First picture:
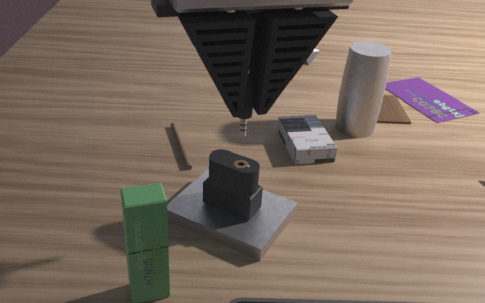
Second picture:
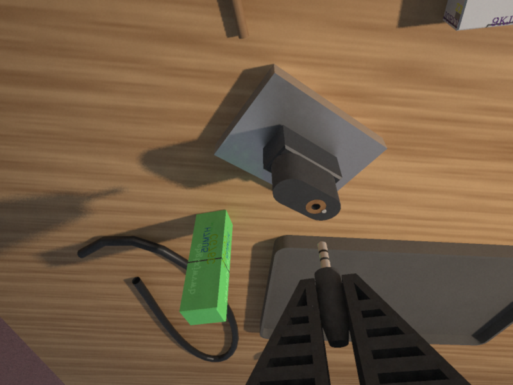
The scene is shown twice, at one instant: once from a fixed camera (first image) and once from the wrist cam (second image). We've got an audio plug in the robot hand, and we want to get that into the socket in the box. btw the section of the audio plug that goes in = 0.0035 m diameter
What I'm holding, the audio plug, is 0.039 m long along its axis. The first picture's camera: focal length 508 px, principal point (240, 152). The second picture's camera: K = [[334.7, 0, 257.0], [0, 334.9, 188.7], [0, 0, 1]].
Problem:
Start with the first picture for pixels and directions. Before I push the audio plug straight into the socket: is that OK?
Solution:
Yes. It's lined up and straight, so guide it straight in.
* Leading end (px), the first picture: (242, 136)
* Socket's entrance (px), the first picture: (241, 163)
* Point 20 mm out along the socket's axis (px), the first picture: (243, 136)
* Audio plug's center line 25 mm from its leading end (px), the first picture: (245, 98)
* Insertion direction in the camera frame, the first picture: [-0.05, 0.84, 0.54]
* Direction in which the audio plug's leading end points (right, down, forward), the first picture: [-0.05, 0.84, 0.54]
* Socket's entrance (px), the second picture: (315, 206)
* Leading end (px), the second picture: (321, 243)
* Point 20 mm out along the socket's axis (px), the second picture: (322, 243)
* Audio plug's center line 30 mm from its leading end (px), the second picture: (334, 315)
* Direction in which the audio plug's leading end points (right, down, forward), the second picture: [0.00, -0.69, 0.72]
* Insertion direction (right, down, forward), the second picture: [0.00, -0.69, 0.72]
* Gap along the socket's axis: 20.0 mm
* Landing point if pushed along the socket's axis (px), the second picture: (315, 206)
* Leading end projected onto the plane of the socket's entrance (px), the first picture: (240, 164)
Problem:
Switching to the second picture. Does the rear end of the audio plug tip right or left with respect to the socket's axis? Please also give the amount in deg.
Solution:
0°
